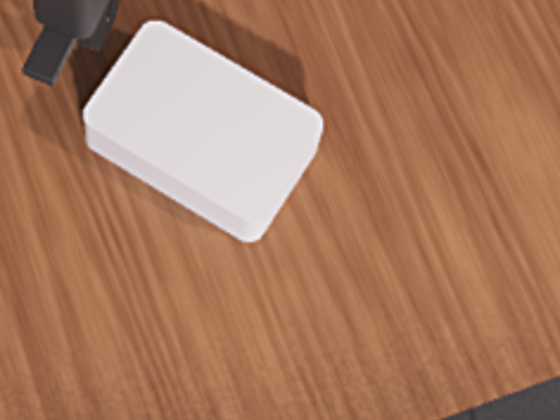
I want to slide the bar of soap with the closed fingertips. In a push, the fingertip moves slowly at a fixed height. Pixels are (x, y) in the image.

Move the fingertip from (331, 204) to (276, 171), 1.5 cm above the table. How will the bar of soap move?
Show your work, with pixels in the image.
In the image, it goes mostly left.
The center of mass is at (201, 130).
The push's line passes through the center of mass.
Pushing left, through the center of mass, slides it with almost no turn.
Answer: It slides along with almost no turn.
